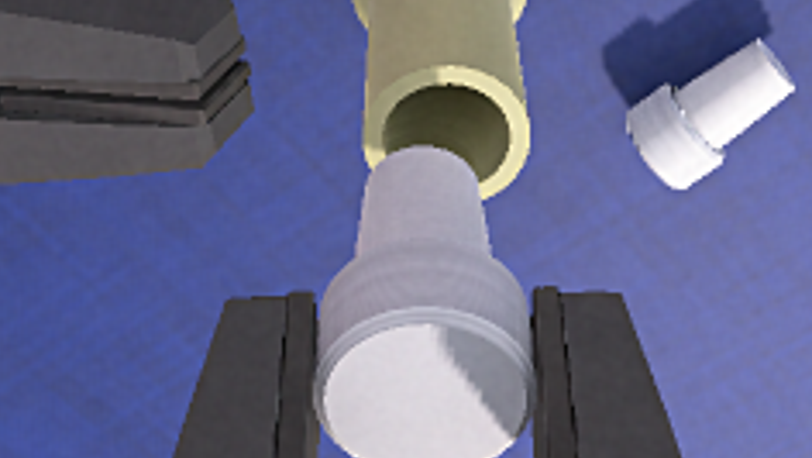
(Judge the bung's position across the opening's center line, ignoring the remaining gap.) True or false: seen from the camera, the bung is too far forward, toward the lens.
False
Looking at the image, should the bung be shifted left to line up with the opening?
No
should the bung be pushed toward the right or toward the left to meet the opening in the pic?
toward the right
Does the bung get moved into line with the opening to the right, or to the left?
right
